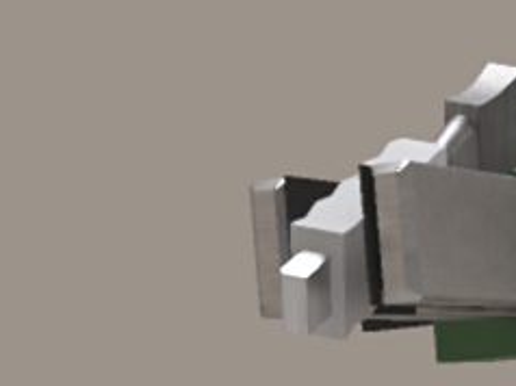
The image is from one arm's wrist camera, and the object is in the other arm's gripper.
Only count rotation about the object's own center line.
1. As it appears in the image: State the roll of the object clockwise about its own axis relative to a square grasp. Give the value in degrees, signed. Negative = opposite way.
18
